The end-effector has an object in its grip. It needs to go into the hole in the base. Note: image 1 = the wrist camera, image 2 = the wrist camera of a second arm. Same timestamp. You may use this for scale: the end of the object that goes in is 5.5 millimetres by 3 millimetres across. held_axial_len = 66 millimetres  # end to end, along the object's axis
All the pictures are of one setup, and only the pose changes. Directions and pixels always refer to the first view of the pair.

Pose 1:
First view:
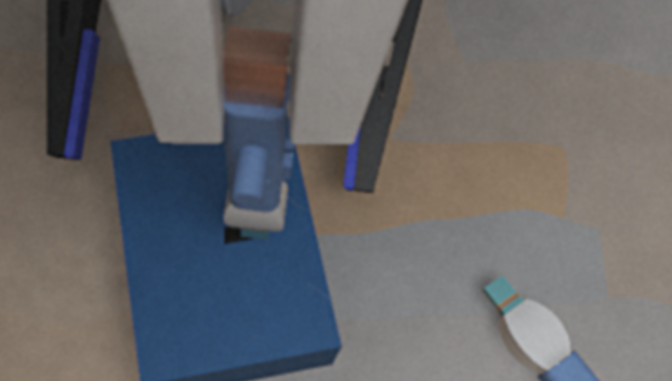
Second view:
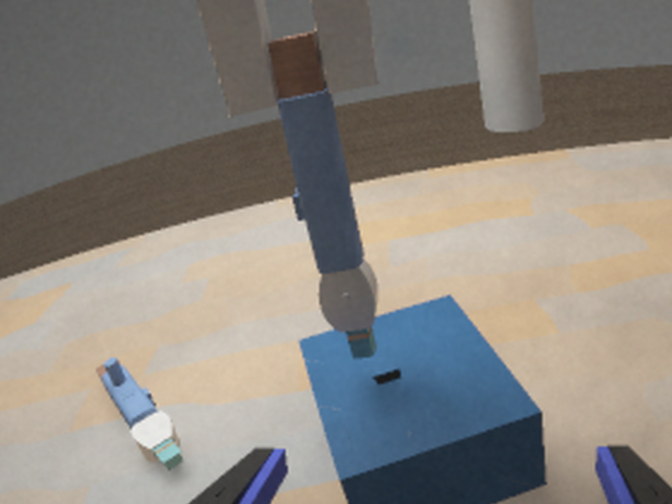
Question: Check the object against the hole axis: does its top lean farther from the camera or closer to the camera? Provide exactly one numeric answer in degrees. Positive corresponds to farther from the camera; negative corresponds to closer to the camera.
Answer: 0

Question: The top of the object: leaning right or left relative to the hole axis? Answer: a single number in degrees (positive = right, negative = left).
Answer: 0

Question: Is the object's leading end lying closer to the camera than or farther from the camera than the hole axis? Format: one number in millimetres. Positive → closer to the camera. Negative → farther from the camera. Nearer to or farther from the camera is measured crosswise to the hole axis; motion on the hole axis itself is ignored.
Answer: 1.8

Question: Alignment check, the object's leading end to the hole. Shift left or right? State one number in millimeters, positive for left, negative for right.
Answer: 3.9
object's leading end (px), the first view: [255, 231]
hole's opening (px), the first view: [236, 233]

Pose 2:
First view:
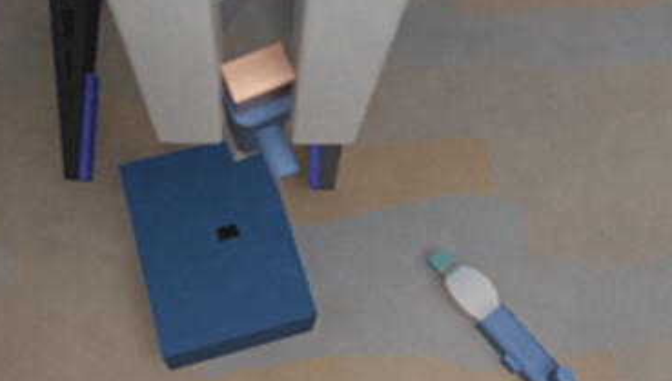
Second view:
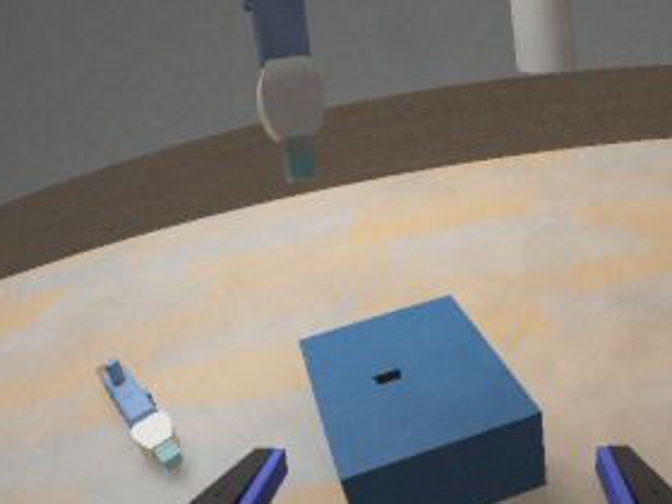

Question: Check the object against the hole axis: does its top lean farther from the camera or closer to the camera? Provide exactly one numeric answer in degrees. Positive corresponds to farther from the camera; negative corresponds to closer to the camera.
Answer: -19

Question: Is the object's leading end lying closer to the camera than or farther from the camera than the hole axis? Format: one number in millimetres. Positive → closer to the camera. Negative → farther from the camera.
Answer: -3.0

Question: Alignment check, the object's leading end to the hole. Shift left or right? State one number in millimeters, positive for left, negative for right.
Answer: 6.8
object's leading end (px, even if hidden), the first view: [253, 142]
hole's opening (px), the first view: [227, 232]

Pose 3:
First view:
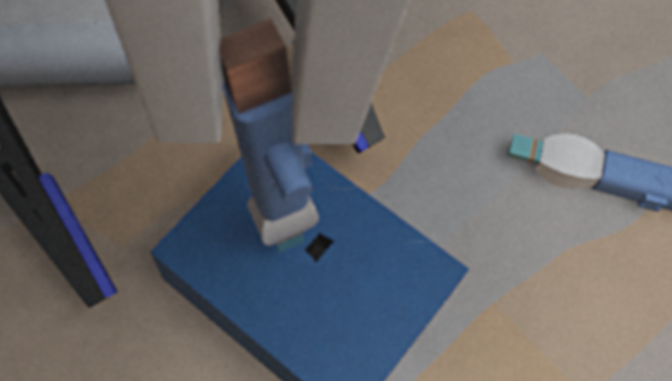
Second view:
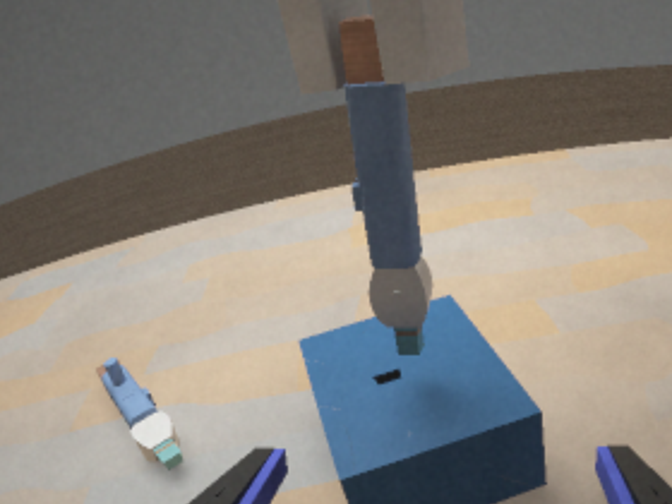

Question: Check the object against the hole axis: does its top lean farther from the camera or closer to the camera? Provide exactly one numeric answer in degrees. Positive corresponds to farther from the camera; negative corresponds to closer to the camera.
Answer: 1

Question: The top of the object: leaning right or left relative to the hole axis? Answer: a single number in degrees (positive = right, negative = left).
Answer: -5

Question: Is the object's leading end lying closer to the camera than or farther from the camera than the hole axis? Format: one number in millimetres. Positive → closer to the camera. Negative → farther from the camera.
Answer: 2.1

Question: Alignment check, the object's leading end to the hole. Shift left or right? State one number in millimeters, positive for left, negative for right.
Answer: -6.2
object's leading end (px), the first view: [288, 241]
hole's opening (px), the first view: [318, 246]
